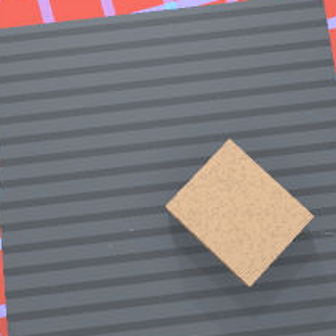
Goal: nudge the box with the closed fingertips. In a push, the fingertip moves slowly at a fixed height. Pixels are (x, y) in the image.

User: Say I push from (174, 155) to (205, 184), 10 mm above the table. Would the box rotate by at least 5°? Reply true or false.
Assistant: false
